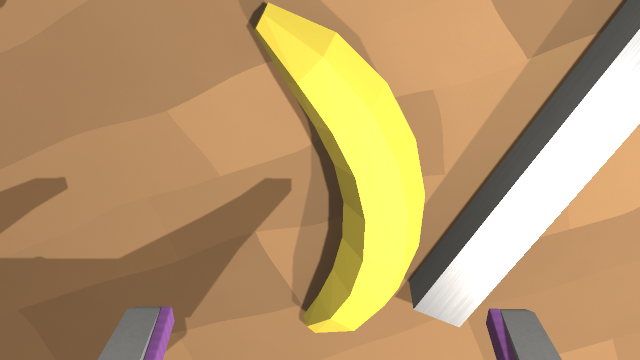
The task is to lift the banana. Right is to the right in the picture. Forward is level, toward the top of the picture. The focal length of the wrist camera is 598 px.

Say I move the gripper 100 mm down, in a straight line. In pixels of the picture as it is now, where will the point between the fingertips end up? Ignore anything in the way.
(330, 111)

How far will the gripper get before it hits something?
All the way

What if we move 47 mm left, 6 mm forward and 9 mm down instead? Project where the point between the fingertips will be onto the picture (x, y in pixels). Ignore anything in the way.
(124, 263)

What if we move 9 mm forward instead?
(329, 284)
